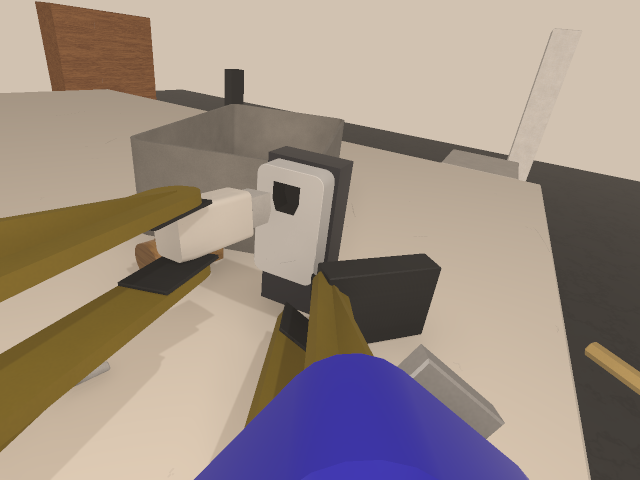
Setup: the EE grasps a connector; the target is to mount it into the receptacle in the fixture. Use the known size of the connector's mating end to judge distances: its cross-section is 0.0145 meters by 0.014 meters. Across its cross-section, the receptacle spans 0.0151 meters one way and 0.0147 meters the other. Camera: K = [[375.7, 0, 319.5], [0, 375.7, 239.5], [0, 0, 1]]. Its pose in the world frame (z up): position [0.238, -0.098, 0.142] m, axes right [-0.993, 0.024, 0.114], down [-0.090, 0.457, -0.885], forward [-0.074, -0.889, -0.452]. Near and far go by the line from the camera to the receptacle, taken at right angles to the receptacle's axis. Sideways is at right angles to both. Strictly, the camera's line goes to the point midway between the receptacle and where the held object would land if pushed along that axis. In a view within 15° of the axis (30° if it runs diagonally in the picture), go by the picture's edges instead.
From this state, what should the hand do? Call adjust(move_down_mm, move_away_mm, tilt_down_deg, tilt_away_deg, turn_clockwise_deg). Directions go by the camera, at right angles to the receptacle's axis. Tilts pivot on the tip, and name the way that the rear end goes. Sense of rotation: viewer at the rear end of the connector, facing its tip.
adjust(3.2, -4.3, 8, -7, 8)

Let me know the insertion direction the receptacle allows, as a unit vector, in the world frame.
[-0.43, -0.90, 0.00]

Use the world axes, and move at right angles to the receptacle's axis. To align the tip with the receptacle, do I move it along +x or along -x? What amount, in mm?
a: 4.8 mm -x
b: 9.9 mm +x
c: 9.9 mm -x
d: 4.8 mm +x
a

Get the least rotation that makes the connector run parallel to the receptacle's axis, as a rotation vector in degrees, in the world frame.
[-2, 1, 11]

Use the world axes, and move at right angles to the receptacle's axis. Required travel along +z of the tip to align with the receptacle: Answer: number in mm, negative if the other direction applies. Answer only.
0.2

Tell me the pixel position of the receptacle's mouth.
(285, 198)

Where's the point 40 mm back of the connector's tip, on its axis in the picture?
(187, 228)

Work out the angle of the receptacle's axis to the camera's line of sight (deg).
34 degrees

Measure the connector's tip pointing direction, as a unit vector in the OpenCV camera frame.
[0.57, -0.29, 0.77]

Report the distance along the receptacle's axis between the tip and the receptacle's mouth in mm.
15.0 mm

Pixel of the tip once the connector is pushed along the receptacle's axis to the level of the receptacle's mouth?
(276, 196)
